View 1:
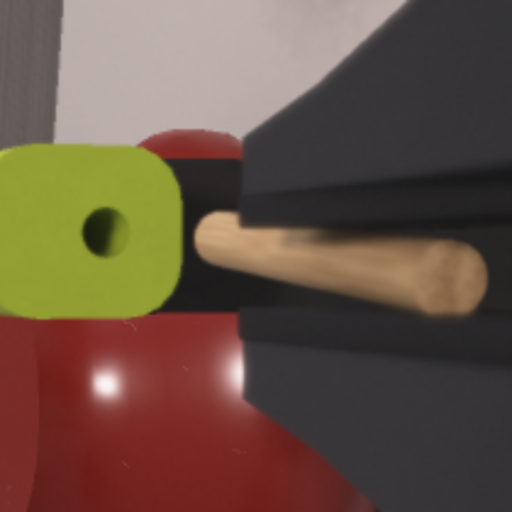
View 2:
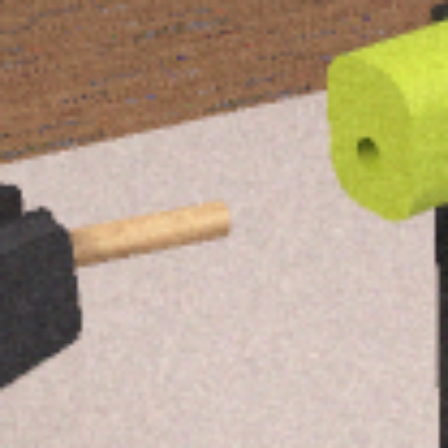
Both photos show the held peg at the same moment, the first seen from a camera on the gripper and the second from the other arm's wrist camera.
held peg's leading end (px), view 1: (221, 238)
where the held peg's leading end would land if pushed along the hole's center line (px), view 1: (121, 242)
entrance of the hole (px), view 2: (369, 156)
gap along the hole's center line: 22 mm
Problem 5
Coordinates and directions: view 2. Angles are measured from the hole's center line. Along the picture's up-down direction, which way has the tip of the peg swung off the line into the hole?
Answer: Downward
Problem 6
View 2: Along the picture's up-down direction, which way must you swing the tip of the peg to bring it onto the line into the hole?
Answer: Upward
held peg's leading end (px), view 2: (221, 218)
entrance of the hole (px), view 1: (106, 232)
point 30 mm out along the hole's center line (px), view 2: (166, 232)
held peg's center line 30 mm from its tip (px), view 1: (379, 267)
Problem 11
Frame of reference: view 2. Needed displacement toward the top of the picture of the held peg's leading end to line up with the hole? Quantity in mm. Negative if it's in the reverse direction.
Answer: 1
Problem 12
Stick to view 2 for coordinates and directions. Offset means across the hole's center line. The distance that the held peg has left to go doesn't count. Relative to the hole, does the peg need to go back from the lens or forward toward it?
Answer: Forward toward the lens, 2 mm.
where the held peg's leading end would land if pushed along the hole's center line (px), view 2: (364, 164)
